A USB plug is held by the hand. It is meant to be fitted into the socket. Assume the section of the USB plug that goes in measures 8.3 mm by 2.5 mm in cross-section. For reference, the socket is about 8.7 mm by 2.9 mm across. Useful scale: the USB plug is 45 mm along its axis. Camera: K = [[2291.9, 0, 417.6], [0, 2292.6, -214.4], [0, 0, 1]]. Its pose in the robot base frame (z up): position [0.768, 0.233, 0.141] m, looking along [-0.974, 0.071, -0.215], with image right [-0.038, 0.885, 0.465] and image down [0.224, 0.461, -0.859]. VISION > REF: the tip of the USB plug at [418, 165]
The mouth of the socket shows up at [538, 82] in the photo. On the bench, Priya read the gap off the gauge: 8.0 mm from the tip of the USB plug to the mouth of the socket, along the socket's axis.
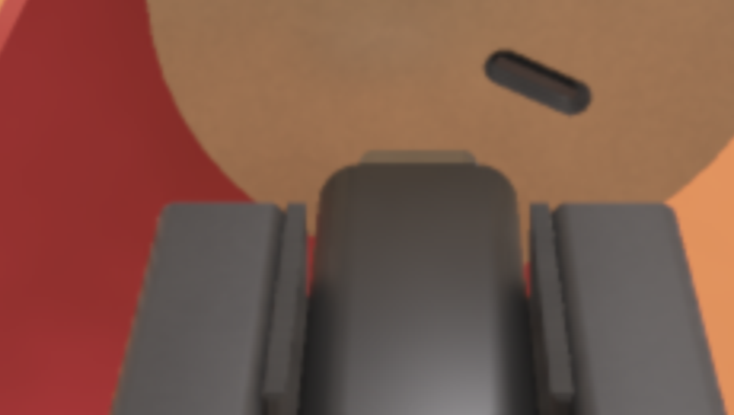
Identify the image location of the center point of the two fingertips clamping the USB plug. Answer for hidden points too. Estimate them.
[418, 320]
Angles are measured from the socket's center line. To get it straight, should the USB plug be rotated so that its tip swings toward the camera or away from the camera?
Toward the camera
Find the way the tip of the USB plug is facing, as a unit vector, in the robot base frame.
[-1.00, -0.05, 0.01]
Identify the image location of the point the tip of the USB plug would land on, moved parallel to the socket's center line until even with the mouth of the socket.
[404, 114]
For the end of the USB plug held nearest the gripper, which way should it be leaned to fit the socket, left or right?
right
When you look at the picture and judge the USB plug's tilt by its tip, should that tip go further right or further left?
The tip should go further left.
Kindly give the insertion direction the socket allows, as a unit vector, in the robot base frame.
[-0.98, -0.18, 0.00]
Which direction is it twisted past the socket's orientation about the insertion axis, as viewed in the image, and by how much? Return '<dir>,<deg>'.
counterclockwise,28
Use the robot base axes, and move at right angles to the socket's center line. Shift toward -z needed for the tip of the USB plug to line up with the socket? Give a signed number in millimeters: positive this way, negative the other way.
-6.3
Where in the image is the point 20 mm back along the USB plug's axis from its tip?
[418, 301]
